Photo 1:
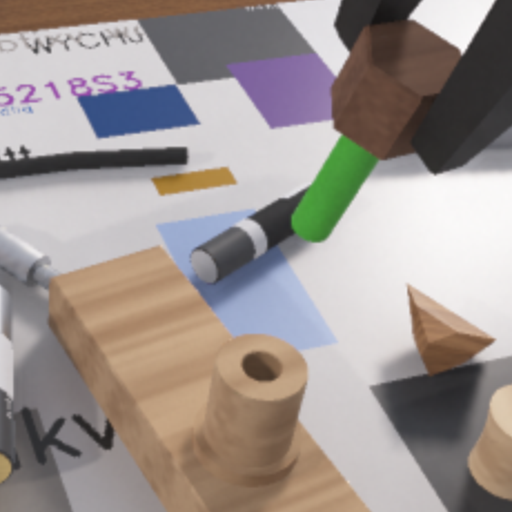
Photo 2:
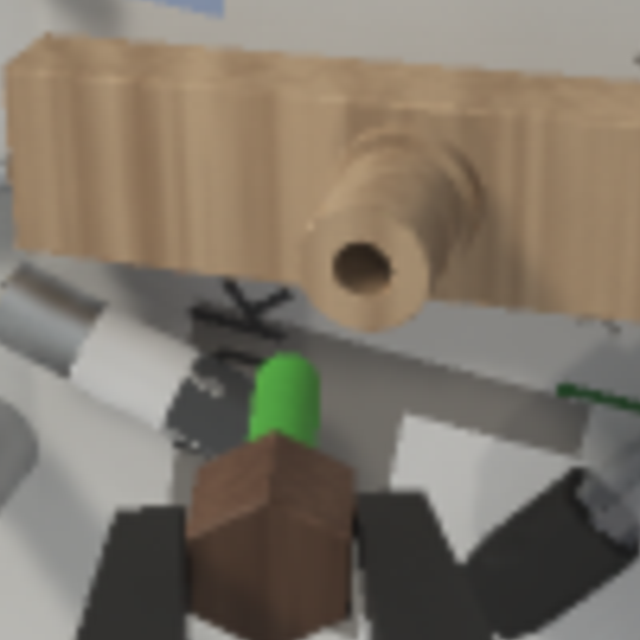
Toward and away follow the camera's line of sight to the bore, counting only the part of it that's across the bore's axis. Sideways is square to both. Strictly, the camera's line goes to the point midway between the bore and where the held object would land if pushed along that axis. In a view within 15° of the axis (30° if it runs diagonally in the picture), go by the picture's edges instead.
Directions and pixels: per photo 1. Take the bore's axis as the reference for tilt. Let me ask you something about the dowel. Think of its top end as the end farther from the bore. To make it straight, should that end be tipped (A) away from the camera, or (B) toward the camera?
A
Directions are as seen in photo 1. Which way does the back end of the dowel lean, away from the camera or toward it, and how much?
Toward the camera, 9 degrees.
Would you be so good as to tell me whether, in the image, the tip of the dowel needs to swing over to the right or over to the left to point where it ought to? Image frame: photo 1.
It needs to swing 13° over to the right.
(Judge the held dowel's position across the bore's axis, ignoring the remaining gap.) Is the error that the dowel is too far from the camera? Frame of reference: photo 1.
Yes
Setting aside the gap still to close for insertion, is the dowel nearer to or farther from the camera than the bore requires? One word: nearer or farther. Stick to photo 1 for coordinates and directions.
farther
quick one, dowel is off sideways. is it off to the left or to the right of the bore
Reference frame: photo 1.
to the right
